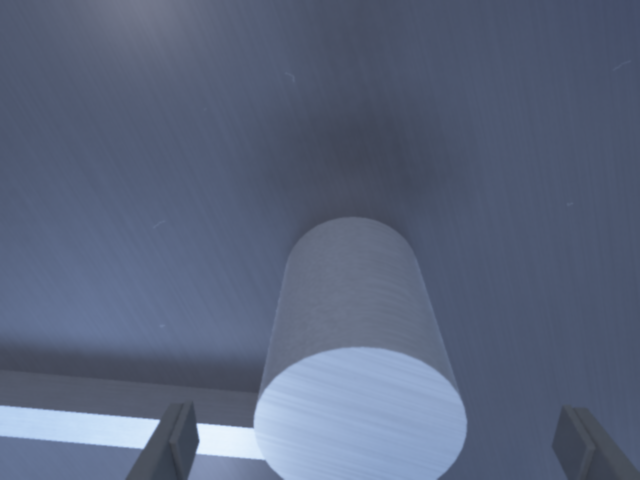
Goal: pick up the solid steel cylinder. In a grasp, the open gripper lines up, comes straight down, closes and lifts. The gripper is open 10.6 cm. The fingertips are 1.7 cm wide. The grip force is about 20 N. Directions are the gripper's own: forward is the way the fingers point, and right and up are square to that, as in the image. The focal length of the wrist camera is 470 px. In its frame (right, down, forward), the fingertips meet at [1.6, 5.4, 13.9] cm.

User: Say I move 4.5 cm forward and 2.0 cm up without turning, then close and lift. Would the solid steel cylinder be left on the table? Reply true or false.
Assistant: true

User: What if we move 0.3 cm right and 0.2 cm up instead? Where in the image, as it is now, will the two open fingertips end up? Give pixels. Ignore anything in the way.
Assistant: [207, 417] and [568, 421]

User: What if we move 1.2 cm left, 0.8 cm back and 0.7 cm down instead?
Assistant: [151, 459] and [519, 465]
